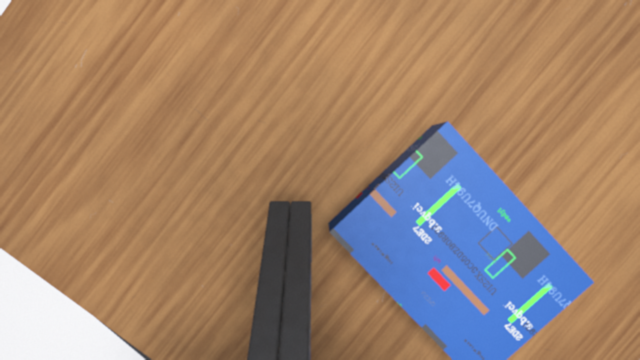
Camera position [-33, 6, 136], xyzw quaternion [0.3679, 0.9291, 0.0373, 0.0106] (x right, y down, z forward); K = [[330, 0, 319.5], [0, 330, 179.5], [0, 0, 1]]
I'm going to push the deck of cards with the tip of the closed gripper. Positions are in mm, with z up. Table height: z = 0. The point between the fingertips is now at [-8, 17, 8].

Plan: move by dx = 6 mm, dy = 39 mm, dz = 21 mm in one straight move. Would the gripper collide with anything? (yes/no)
no

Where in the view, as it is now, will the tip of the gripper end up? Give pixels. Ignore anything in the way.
[354, 326]

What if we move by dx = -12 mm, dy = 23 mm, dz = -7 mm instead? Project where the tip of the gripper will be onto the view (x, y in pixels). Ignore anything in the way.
[351, 234]
